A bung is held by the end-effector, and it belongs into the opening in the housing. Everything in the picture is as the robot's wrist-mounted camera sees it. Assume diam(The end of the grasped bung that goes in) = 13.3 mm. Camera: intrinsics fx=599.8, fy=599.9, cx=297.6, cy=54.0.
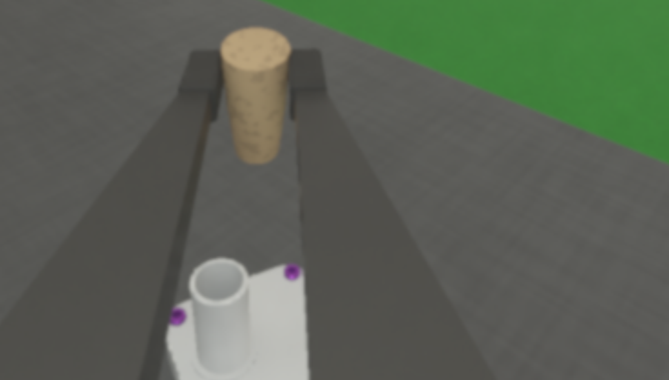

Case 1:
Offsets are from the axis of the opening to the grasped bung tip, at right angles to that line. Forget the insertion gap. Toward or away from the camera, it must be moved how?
Away from the camera

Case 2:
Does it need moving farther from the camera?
Yes.

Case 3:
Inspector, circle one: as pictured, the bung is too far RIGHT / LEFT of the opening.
Right

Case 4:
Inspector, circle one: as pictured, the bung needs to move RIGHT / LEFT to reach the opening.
Left

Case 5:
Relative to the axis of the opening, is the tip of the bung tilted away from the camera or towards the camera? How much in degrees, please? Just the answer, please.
11 degrees away

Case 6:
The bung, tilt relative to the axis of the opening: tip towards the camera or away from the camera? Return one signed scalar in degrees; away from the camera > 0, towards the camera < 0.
11

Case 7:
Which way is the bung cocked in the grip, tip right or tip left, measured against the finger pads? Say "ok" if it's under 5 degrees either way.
ok

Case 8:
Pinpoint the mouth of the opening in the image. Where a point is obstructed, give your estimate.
(219, 280)

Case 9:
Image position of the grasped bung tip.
(257, 147)

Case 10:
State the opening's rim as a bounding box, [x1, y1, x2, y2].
[194, 261, 243, 300]

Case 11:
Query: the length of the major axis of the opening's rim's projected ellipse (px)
50

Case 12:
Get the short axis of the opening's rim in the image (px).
38

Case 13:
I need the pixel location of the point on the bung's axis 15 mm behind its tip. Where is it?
(256, 101)

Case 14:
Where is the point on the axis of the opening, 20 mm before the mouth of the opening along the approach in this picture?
(215, 229)

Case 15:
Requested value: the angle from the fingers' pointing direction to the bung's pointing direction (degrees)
74

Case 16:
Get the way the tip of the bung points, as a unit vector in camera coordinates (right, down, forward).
[-0.03, 0.78, 0.63]

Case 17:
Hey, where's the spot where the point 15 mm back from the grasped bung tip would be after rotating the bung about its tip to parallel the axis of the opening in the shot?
(255, 93)

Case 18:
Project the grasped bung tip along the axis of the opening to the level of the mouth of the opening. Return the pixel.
(260, 303)

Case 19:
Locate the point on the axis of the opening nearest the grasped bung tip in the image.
(208, 127)

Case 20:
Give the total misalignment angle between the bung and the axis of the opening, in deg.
11
